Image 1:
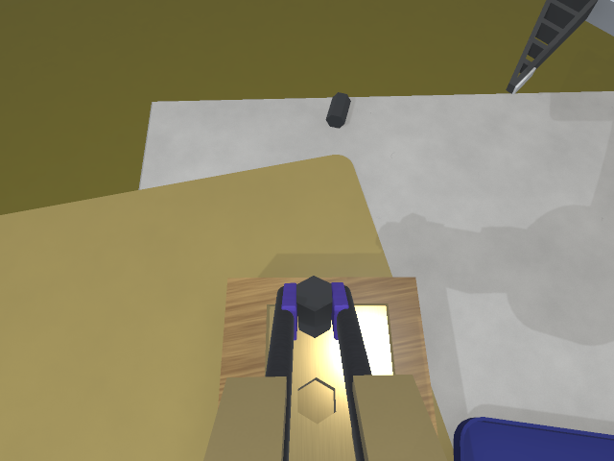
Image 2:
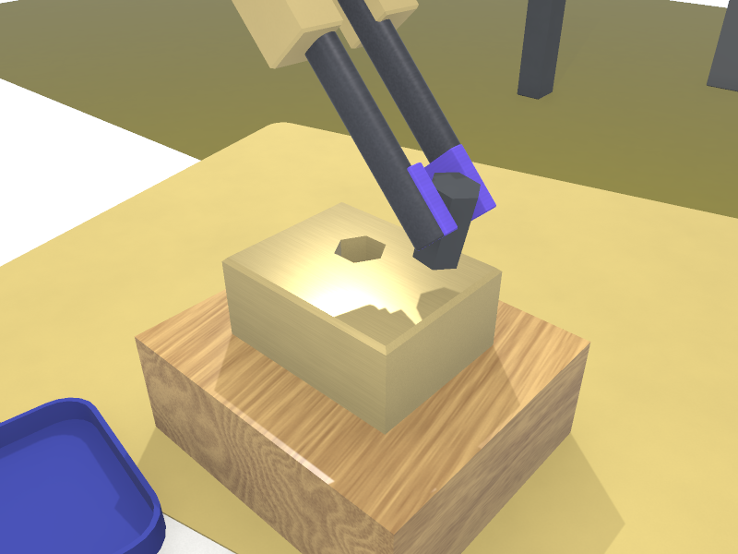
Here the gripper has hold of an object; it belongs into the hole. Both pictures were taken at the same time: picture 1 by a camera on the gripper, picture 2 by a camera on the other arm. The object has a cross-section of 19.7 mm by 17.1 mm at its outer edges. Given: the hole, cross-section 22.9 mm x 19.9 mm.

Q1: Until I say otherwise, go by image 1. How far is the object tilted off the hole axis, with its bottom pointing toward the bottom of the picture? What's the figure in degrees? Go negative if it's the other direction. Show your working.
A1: Bottom at (314, 321)
30 mm back along its center line: (314, 294)
If it were straight, that would be at (317, 305)
The difference has a component of 11.0 px toward the top of the picture
At about 2.01 px/mm, that's 11.0 / 2.01 = 5.5 mm
Its top leans asin(5.5 / 30) = 11° that way, so its bottom points toward the bottom of the picture
Answer: 11

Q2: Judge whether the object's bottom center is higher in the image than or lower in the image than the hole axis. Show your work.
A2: Bottom at (314, 321), hole at (316, 400)
Gap along the axis ≈ 12.4 mm
Pushed straight in, it lands at (313, 326)
Its miss has a component of 73.6 px toward the top of the picture
Scale that way ≈ 1.89 px/mm
Offset = 73.6 / 1.89 = 38.9 mm
Answer: Higher

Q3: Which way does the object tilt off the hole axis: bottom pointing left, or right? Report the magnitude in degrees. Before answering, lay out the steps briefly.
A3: Bottom at (314, 321)
30 mm back along its center line: (314, 294)
If it were straight, that would be at (317, 305)
The difference has a component of 2.7 px left
At about 2.07 px/mm, that's 2.7 / 2.07 = 1.3 mm
Its top leans asin(1.3 / 30) = 2° that way, so its bottom points right
Answer: Right, 2°

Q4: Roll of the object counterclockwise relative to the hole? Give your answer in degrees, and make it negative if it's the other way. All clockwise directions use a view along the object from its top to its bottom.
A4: 0
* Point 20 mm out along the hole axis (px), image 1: (318, 396)
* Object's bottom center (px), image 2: (436, 255)
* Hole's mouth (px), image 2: (360, 248)
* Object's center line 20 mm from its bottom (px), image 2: (448, 211)
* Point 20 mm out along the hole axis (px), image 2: (359, 206)
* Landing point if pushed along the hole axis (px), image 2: (434, 282)

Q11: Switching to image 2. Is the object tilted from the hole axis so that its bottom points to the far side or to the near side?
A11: Far side

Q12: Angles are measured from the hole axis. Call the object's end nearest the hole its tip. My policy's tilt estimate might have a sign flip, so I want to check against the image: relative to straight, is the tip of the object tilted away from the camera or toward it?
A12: The tip is tilted away from the camera.

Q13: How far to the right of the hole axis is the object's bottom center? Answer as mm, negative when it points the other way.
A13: 30.5

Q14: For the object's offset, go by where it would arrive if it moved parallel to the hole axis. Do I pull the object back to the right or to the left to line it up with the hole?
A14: left
